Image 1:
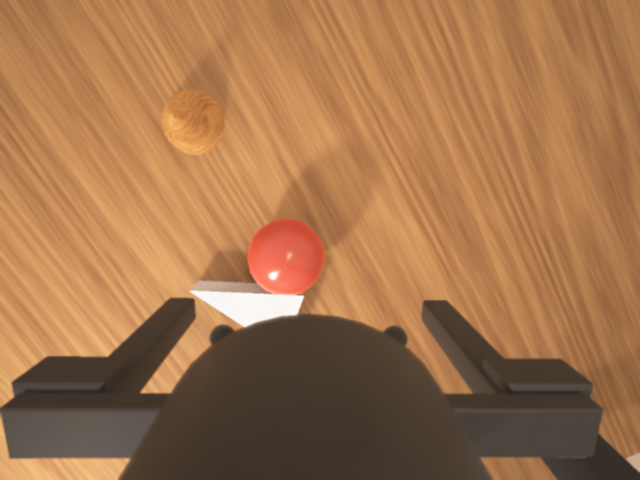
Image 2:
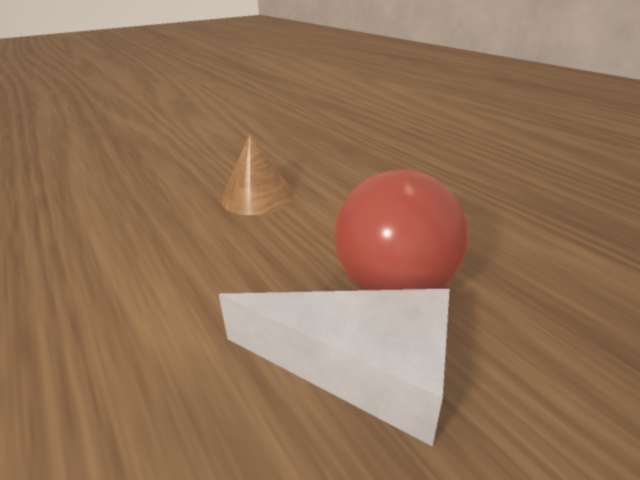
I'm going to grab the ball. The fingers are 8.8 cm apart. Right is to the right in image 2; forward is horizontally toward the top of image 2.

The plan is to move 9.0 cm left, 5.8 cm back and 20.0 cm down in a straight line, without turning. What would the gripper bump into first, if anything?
The ball
